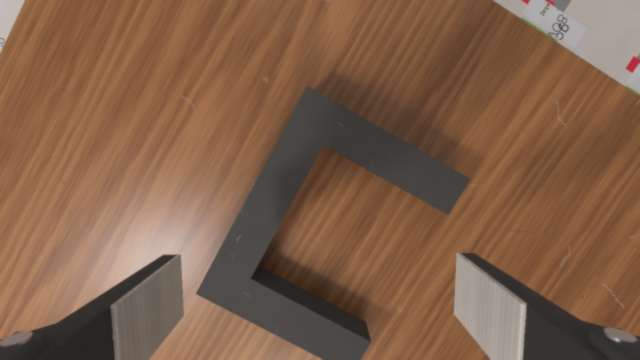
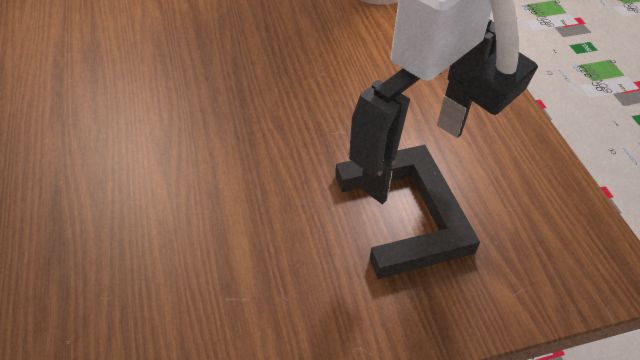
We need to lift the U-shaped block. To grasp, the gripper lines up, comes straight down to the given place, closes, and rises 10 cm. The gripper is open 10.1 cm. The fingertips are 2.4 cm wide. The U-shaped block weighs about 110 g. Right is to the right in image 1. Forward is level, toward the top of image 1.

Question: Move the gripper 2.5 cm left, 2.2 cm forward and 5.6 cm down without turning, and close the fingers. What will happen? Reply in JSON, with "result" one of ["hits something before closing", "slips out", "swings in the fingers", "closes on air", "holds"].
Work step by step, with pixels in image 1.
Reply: Open fingertips: (180, 199) and (366, 199)
Their height above the table: 1.4 cm
Way in: clear.
The fingers overlap it by 0.6 cm from their tips.
Width at the pads: 3.6 cm
Once gripped, the pads press on it head-on.
Weight: about 110 g
Center of mass: (312, 222), 2.7 cm horizontally from the middle of where it's gripped
The pads can hold that.
Answer: {"result": "holds"}

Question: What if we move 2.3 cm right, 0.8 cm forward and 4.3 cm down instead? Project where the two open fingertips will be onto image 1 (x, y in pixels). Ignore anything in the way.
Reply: (264, 231) and (463, 230)

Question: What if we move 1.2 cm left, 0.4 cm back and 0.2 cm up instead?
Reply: (146, 298) and (423, 296)

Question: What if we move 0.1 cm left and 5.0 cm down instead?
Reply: (221, 243) and (412, 242)

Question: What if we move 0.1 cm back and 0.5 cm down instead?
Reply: (188, 283) and (449, 281)

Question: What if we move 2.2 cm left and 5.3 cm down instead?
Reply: (184, 242) and (372, 241)
